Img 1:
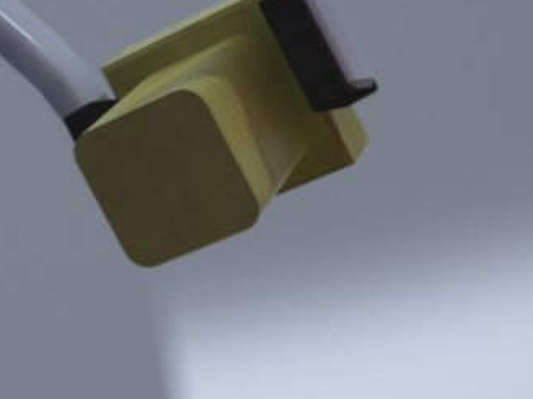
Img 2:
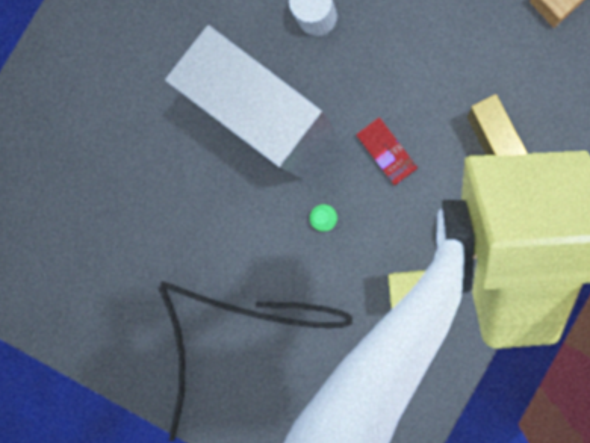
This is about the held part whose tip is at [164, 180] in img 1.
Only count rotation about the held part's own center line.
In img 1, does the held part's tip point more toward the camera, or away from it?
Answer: Toward
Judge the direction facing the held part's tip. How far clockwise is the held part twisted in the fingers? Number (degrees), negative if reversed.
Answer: +5
